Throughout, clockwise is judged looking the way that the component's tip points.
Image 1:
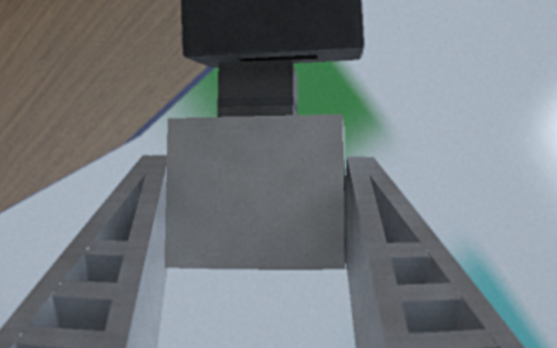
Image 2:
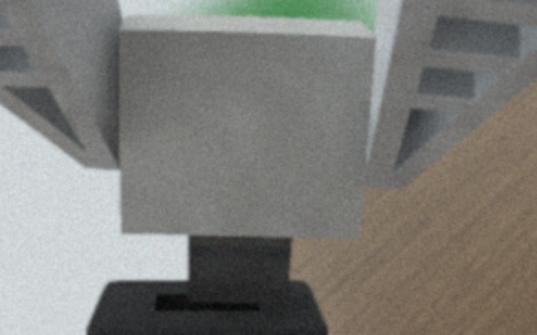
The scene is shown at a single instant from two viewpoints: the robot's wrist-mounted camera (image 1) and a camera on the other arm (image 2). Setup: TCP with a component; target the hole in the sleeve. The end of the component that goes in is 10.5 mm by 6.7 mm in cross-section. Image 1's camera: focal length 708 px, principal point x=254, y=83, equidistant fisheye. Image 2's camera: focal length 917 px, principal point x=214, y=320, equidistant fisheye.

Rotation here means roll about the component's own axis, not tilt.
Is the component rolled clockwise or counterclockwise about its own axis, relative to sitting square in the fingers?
Counterclockwise
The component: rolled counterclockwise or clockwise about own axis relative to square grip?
Counterclockwise
